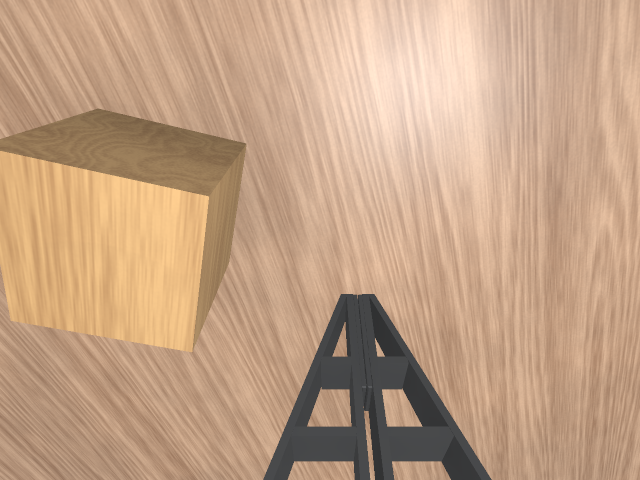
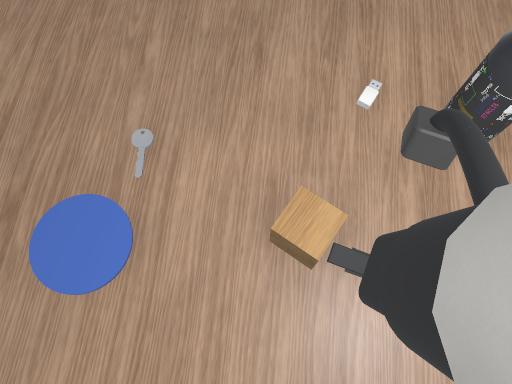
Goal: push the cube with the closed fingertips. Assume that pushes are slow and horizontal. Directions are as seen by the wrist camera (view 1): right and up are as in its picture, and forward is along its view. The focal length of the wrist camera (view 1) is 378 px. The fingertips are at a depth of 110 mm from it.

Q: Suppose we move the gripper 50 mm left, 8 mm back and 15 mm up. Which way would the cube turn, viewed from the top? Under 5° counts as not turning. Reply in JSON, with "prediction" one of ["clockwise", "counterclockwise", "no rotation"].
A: {"prediction": "no rotation"}

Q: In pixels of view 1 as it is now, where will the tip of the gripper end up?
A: (171, 255)

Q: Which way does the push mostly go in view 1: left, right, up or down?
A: left

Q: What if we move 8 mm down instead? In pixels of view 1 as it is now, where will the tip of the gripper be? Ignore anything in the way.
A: (356, 335)

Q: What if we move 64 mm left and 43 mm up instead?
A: (136, 158)

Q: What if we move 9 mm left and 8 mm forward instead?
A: (325, 302)

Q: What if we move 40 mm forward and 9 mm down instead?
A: (346, 310)

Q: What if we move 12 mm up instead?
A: (356, 266)

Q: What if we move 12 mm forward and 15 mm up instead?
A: (352, 254)
